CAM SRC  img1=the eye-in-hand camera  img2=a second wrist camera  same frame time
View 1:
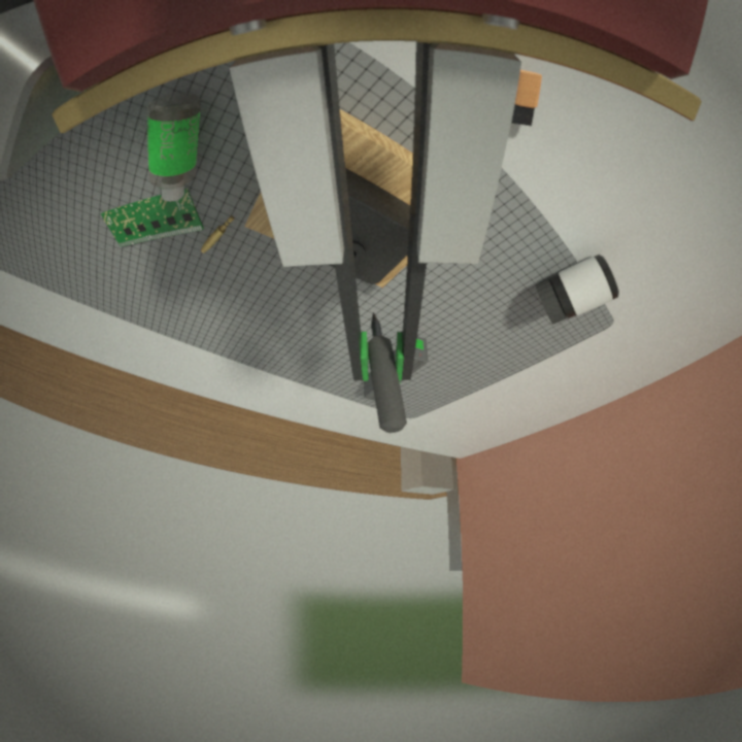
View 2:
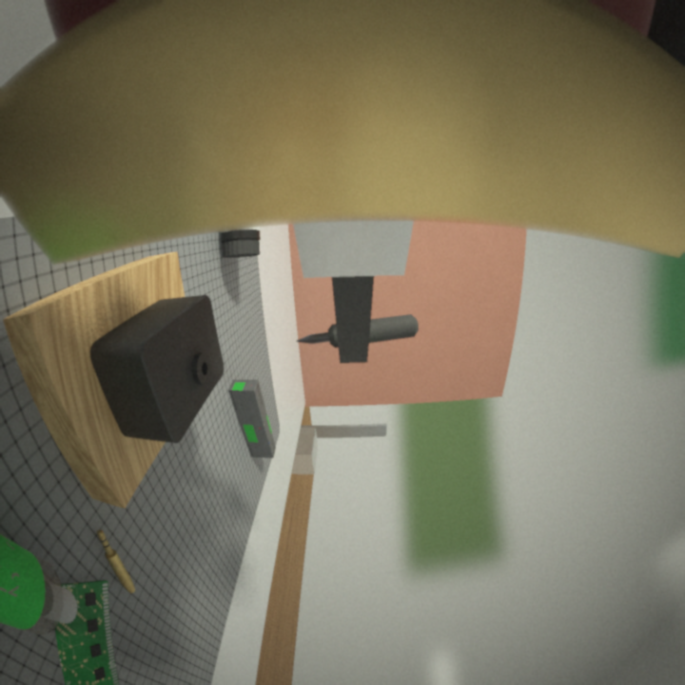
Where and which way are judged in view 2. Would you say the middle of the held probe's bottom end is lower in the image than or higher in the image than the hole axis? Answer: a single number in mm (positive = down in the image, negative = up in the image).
-11

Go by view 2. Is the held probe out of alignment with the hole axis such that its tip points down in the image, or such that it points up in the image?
down

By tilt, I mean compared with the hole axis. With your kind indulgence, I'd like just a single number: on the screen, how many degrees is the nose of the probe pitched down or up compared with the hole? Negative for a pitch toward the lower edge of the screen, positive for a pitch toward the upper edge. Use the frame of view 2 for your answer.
-6°

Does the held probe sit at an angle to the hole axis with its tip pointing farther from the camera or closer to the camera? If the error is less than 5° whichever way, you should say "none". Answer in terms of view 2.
closer

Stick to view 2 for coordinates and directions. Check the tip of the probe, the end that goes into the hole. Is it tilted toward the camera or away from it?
Toward the camera

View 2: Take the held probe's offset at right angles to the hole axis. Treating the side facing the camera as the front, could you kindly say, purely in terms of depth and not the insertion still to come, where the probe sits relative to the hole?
Behind it
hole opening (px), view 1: [351, 254]
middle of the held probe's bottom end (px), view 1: [373, 312]
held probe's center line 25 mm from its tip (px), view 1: [382, 362]
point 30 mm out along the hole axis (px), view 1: [348, 296]
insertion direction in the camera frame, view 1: [0.01, -0.87, 0.50]
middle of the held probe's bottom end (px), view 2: [296, 341]
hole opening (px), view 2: [204, 368]
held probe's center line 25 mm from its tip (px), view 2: [354, 333]
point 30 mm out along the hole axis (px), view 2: [268, 368]
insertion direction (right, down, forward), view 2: [-1.00, 0.03, 0.03]
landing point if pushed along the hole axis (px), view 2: [208, 344]
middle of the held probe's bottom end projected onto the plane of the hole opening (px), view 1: [373, 251]
